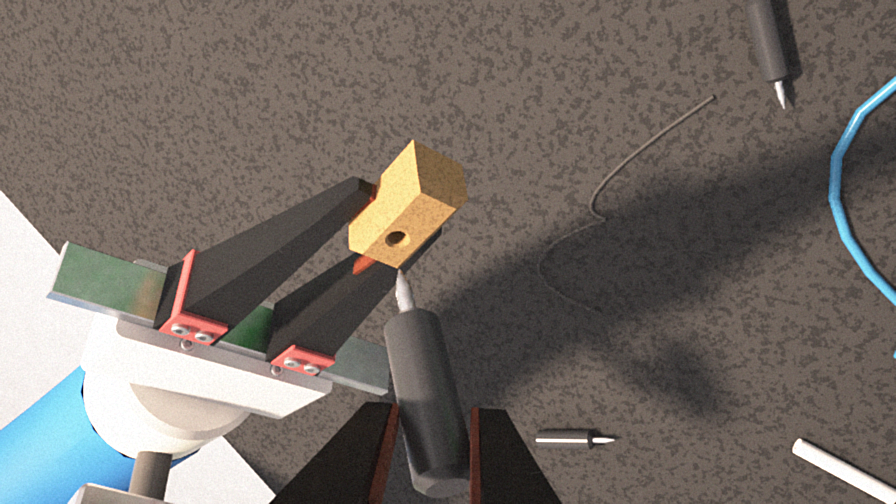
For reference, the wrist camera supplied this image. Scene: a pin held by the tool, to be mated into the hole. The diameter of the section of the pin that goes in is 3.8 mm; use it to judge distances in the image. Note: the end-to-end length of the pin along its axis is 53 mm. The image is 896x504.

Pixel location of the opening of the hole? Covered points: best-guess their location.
(397, 239)
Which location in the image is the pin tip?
(399, 270)
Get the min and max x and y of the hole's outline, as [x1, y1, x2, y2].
[387, 233, 407, 246]
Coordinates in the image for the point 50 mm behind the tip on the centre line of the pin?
(444, 473)
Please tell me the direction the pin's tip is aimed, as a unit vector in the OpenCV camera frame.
[-0.21, -0.76, 0.62]
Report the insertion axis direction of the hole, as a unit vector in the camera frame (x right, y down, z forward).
[-0.11, -0.75, 0.66]
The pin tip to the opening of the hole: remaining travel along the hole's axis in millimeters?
20 mm
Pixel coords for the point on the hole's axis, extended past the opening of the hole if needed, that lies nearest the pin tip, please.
(403, 301)
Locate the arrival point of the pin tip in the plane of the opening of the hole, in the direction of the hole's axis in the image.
(394, 207)
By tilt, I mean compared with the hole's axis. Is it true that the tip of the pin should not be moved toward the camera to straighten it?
Yes
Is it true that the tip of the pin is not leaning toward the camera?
No
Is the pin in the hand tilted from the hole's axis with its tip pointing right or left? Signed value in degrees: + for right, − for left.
-6
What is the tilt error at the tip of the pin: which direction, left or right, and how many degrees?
Left, 6°
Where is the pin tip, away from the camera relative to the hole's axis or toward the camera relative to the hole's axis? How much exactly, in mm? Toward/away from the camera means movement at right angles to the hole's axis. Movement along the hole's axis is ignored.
Toward, 12 mm
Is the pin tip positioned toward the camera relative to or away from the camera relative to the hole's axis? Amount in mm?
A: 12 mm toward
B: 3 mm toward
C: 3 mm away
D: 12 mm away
A
